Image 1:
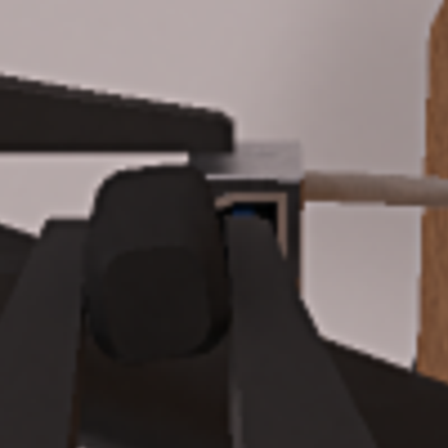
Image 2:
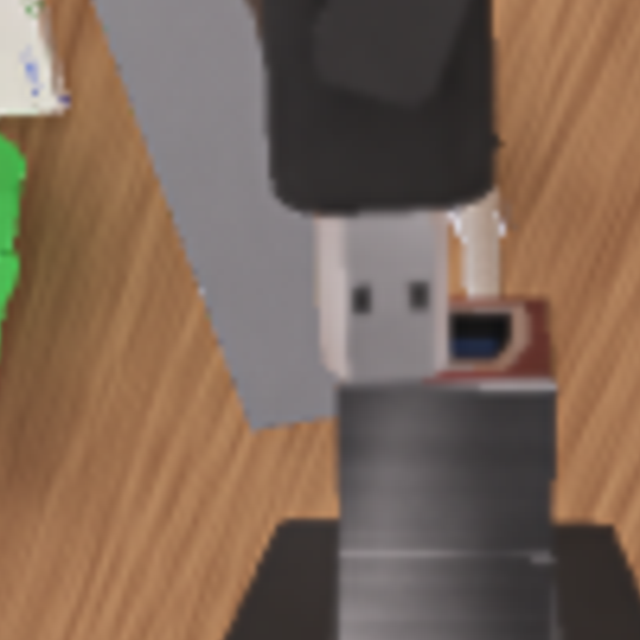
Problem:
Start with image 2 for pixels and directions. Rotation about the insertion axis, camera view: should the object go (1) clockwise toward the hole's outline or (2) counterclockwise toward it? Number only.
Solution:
1
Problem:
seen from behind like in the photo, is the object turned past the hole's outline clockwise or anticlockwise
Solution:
anticlockwise
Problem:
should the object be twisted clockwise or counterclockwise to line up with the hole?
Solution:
clockwise
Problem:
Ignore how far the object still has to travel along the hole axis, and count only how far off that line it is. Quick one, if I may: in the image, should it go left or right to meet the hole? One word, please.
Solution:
right
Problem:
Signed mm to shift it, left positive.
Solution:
-4.1 mm
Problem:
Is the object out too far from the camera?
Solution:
No
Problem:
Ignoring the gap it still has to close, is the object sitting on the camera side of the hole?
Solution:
Yes
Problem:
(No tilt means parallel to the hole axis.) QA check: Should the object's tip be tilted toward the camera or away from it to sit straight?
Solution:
The tip should be tilted 4° away from the camera.
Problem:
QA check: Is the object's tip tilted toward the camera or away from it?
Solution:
The tip is tilted 4° toward the camera.
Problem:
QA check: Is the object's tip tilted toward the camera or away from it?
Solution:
The tip is tilted 4° toward the camera.
